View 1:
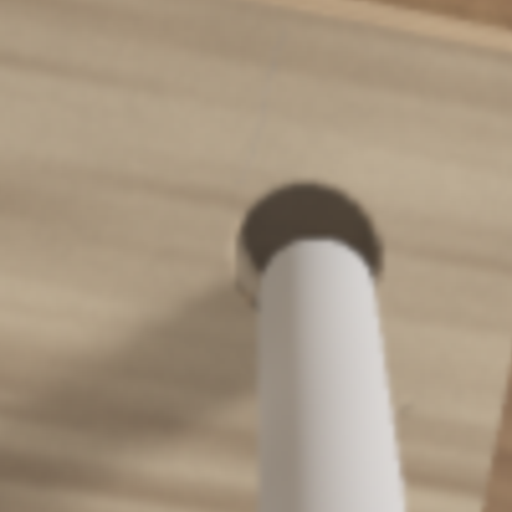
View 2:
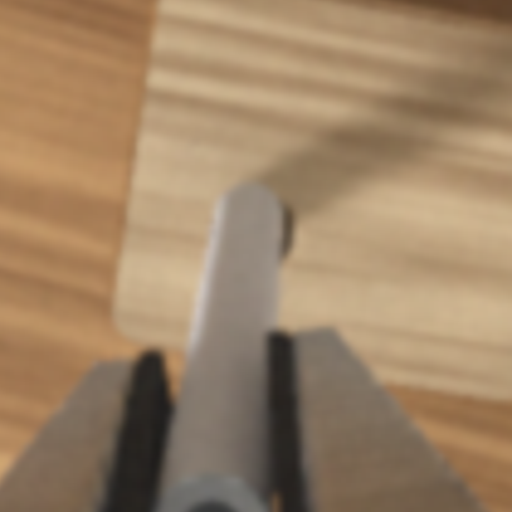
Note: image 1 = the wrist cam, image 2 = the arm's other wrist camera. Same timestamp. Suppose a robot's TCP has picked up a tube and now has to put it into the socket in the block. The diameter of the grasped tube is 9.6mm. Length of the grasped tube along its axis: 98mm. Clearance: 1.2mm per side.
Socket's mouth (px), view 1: (306, 256)
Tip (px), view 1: (316, 294)
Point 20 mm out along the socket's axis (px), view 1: (299, 318)
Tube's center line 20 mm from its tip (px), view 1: (321, 369)
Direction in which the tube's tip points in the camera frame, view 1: [-0.13, -0.41, 0.90]
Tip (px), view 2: (249, 214)
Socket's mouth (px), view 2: (255, 234)
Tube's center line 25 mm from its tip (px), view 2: (243, 264)
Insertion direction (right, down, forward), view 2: [-0.09, -0.38, 0.92]
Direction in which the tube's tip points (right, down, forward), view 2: [-0.05, -0.34, 0.94]
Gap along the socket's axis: 0.4 mm
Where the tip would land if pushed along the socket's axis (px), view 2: (249, 213)
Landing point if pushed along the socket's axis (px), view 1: (317, 293)
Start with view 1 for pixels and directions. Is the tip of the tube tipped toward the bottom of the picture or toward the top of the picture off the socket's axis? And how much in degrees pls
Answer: Up, 2°
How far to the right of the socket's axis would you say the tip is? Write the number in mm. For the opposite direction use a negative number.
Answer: 0.7
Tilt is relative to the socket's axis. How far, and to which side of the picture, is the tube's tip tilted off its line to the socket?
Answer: 2° to the left
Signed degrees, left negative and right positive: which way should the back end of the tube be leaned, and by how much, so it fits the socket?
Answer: -2°
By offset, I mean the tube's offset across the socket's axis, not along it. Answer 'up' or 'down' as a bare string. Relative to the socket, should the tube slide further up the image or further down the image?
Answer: up
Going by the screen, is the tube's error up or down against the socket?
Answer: The error is down on the screen.
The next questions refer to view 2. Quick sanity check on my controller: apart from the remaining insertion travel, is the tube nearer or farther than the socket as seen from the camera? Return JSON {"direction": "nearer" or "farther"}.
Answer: {"direction": "nearer"}
